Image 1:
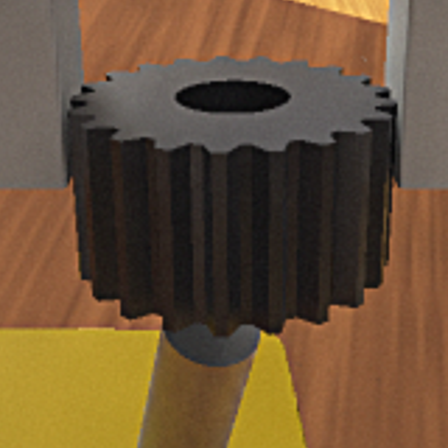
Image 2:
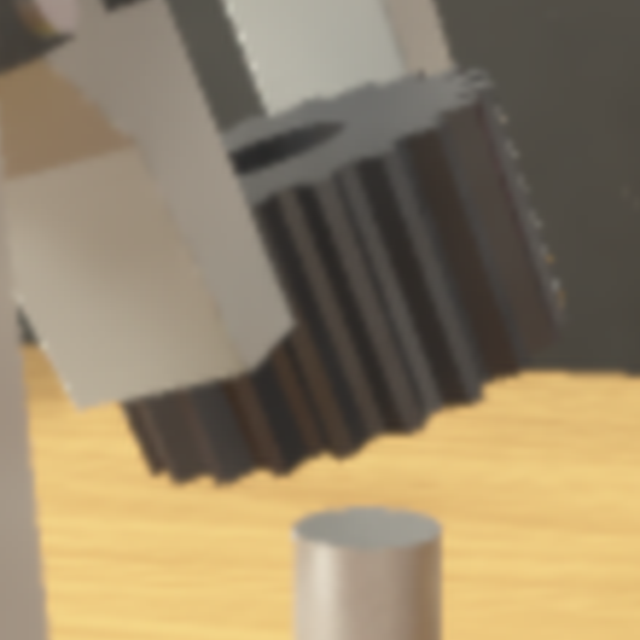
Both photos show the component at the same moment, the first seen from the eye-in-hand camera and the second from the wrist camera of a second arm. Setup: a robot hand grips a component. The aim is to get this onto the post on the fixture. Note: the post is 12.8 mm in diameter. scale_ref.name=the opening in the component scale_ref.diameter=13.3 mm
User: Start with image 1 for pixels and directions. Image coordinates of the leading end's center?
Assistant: (233, 254)
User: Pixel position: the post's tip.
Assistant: (211, 326)
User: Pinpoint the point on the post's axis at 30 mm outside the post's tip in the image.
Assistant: (258, 144)
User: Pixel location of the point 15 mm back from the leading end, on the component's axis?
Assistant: (232, 138)
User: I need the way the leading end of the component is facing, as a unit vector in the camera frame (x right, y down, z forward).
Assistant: [0.00, 0.94, 0.34]
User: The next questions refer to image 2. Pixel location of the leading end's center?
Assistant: (355, 383)
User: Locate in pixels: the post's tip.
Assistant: (368, 527)
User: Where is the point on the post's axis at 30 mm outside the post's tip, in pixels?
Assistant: (365, 165)
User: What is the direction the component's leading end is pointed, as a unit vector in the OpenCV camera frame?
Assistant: [0.29, 0.85, 0.45]
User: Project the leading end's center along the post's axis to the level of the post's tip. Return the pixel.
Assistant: (357, 523)
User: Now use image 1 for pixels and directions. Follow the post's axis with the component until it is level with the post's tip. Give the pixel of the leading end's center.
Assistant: (216, 320)
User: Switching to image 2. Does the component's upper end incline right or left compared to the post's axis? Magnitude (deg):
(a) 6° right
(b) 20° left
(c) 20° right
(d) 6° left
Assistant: b
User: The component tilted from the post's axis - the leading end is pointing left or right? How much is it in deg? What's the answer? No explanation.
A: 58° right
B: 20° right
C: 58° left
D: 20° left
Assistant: B
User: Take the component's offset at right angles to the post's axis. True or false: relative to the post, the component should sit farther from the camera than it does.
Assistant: False
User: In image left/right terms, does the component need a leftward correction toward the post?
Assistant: No
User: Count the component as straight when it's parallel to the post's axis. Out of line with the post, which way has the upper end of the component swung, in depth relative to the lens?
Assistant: Toward the lens
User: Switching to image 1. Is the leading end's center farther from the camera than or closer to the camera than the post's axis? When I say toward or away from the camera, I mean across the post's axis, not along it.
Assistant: Farther
